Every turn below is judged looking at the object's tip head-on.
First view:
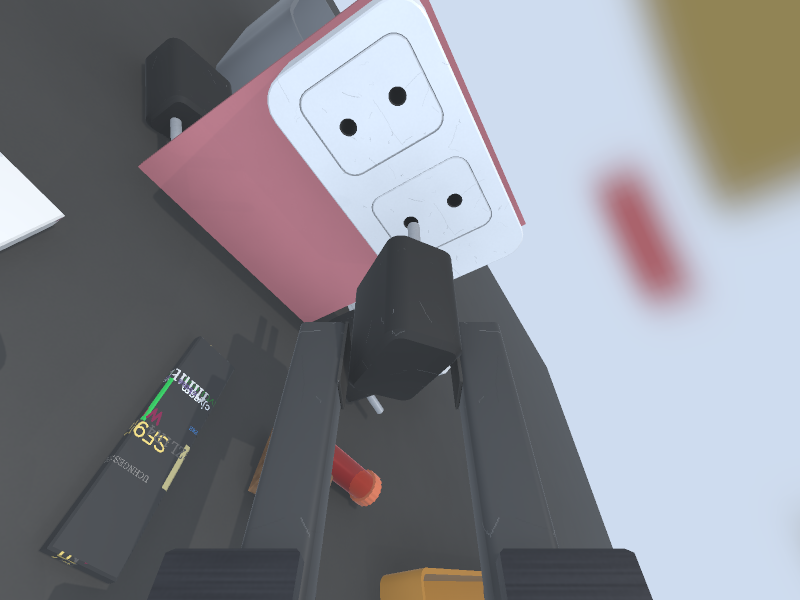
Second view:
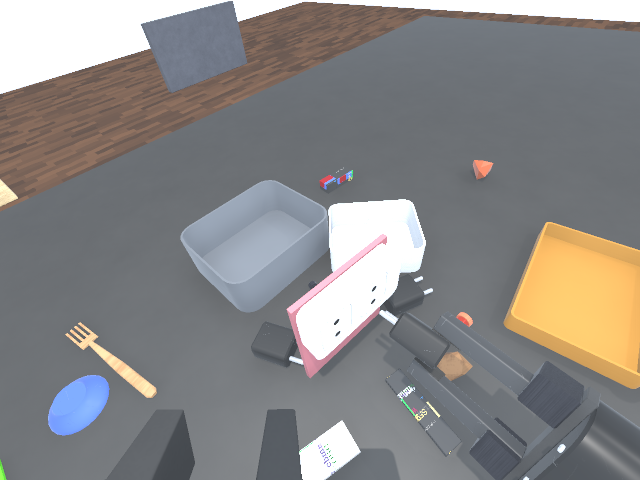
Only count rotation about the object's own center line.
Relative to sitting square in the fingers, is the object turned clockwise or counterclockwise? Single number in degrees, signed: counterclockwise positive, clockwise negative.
27.1
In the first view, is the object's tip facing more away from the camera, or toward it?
Away
